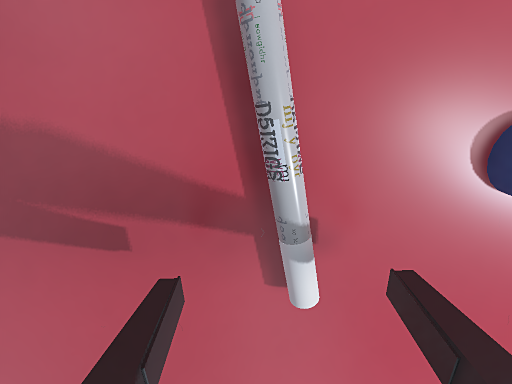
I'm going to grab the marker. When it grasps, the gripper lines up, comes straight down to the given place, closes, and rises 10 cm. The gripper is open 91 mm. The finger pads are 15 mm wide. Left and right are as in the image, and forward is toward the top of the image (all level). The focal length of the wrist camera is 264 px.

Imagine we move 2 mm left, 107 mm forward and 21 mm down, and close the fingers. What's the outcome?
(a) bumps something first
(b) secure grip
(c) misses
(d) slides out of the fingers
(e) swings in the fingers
b
